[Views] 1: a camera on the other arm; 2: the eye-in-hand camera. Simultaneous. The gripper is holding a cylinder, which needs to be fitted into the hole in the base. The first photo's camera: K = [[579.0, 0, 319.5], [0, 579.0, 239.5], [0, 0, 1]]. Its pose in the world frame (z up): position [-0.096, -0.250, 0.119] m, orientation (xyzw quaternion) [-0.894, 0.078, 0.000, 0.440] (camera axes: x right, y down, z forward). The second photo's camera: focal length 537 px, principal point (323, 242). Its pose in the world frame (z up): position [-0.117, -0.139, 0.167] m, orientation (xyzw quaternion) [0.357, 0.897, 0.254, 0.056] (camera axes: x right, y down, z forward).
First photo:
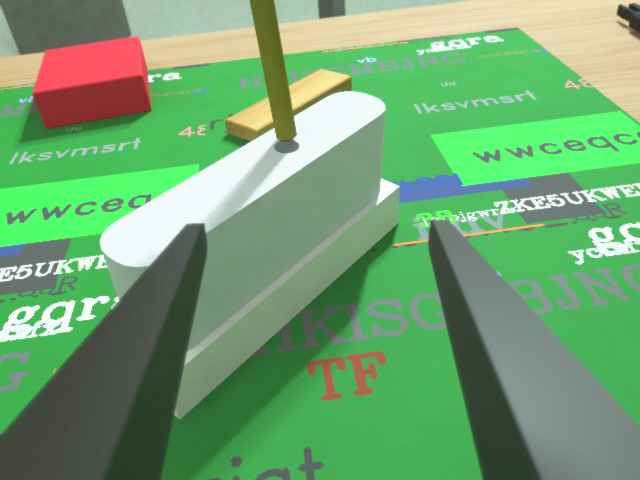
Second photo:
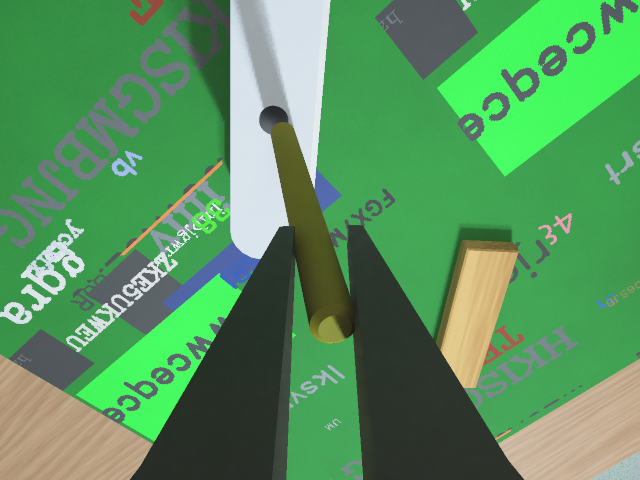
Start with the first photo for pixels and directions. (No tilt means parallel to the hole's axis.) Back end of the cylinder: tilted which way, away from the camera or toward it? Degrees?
Away from the camera, 5°

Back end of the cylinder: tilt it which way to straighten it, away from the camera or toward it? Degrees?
Toward the camera, 5°

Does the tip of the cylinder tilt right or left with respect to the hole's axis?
right

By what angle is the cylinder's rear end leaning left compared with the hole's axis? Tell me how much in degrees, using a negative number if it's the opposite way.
6

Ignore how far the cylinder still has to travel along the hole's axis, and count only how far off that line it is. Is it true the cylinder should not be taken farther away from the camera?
Yes

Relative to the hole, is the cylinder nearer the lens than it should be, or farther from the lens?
Farther
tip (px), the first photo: (287, 138)
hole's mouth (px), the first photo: (286, 146)
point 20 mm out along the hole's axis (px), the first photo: (282, 75)
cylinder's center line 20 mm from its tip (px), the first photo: (273, 66)
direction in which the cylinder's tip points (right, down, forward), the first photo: [0.13, 0.80, 0.59]
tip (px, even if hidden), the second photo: (282, 133)
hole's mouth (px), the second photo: (273, 120)
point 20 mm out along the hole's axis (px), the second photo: (266, 150)
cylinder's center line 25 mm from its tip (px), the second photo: (293, 172)
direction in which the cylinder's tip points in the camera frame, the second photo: [-0.15, -0.48, 0.86]
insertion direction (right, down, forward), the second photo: [-0.01, -0.49, 0.87]
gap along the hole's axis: 0.04 cm
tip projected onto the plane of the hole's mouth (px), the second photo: (282, 132)
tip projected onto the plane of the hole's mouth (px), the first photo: (287, 139)
